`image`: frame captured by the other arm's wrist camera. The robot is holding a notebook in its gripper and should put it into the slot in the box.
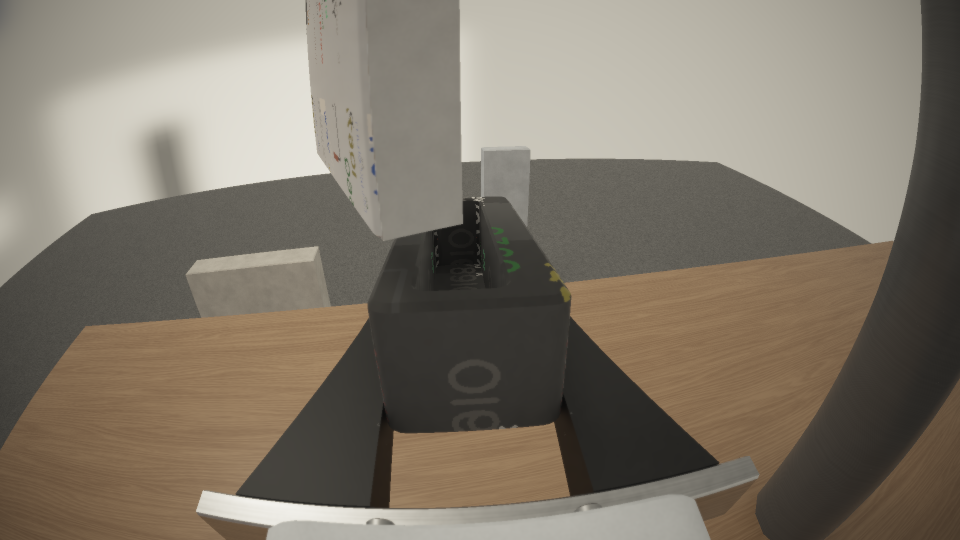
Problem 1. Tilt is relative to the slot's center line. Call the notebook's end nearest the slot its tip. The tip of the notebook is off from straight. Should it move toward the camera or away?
toward
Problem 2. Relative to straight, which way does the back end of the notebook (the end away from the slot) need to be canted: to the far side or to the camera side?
Far side
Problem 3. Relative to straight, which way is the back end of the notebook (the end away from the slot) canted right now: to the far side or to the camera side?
Camera side
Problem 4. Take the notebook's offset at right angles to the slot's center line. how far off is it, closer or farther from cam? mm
closer, 4.8 mm
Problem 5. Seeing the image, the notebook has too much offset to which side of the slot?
The left
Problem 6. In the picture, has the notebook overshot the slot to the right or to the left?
It has overshot to the left.
